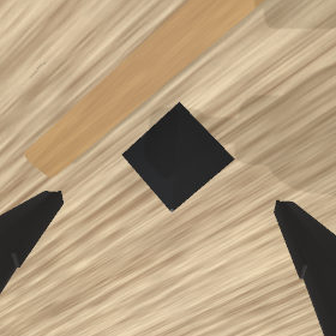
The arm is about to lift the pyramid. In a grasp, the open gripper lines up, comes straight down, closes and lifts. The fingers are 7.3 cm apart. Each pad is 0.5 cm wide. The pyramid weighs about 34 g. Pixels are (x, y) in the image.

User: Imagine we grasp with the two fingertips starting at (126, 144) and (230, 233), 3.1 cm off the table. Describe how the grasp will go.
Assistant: It's held firmly, and lifts cleanly.
